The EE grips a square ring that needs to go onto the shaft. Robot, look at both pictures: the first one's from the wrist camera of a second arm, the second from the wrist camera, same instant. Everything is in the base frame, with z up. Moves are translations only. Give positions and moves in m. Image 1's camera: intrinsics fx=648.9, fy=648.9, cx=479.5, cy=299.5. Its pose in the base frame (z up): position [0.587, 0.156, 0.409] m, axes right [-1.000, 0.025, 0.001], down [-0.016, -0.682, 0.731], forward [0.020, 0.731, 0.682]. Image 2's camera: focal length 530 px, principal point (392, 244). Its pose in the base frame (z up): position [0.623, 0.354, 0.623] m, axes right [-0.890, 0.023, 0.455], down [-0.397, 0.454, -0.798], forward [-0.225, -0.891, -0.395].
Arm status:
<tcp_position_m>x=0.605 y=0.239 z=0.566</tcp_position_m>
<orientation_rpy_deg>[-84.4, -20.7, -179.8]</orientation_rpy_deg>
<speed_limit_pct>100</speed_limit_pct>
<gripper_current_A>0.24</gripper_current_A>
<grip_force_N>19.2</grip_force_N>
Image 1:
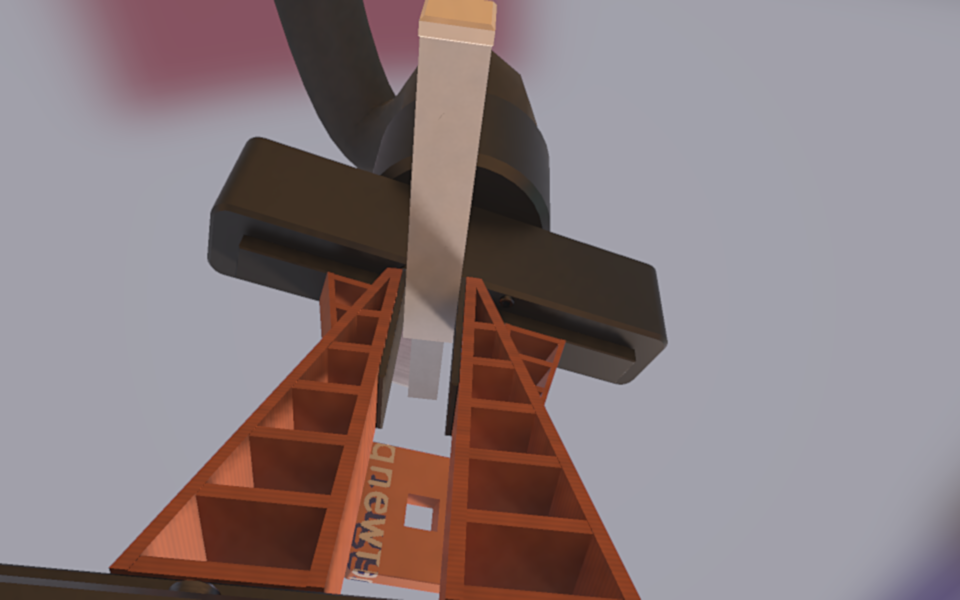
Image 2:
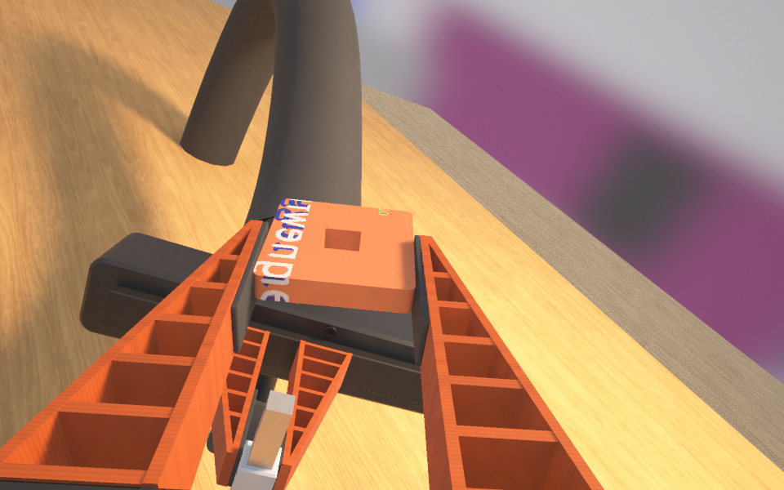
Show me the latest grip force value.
19.2 N

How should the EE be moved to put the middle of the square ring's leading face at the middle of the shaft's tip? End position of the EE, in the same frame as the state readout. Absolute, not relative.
x=0.603 y=0.250 z=0.528

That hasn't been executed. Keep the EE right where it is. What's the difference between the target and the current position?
x=0.000 y=0.000 z=0.000
